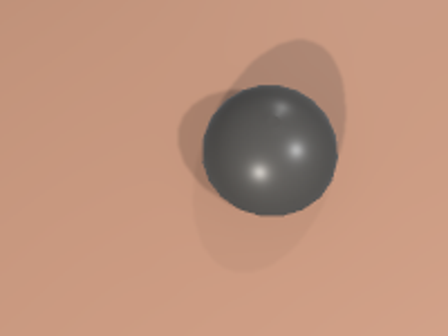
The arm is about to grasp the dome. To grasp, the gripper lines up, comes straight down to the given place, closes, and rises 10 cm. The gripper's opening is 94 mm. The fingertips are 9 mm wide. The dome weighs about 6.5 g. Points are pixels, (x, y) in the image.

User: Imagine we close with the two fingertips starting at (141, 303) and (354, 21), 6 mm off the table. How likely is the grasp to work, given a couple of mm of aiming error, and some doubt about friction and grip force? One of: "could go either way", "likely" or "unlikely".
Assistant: could go either way
